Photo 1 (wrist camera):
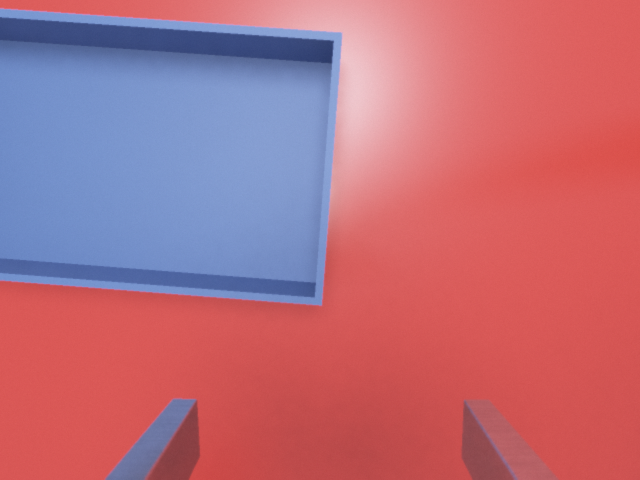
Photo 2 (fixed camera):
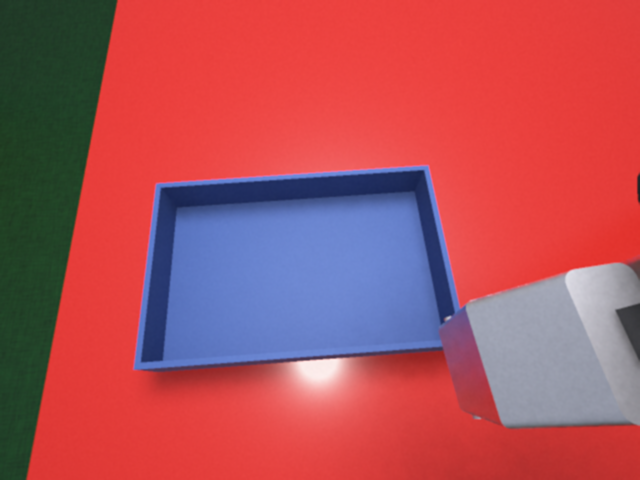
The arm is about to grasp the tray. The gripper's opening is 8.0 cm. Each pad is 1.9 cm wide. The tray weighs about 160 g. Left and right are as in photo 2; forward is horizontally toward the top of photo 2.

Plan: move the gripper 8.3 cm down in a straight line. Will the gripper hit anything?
No.
